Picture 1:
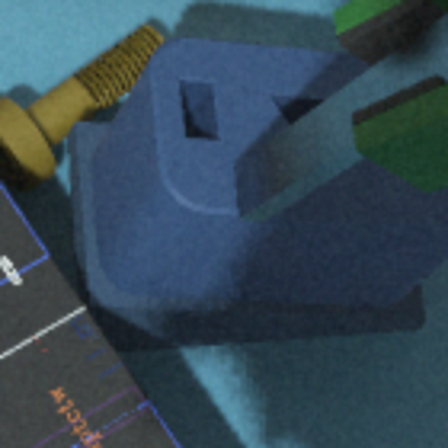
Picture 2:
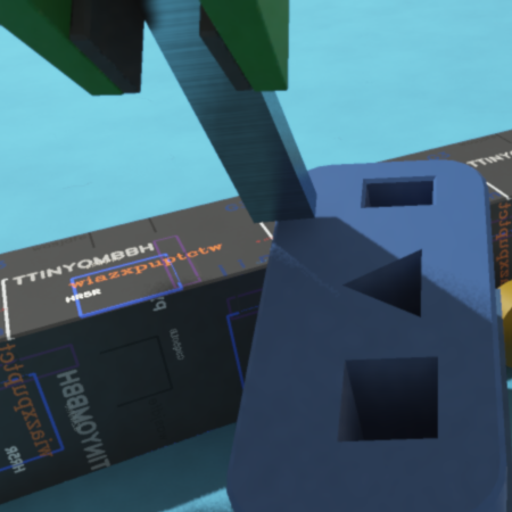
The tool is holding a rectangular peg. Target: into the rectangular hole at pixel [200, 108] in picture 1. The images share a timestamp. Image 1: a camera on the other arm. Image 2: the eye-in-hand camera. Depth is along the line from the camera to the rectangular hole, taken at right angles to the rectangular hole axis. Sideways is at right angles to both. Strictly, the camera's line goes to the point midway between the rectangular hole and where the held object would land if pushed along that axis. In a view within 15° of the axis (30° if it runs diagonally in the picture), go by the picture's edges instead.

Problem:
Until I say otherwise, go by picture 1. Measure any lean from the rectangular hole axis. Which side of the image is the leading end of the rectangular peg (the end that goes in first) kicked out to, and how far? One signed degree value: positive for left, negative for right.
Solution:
10.4°
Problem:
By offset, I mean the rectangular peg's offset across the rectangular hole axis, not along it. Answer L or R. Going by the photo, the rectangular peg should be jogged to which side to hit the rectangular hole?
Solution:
L
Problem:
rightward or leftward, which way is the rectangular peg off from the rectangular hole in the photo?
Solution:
rightward
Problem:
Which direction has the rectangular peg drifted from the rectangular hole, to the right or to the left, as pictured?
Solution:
It has drifted to the right.
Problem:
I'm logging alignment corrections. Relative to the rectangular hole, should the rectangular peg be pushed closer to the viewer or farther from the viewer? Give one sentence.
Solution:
It should be pushed farther from the viewer.
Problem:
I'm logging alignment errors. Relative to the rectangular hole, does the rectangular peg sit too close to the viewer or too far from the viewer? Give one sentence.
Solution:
It sits too close to the viewer.
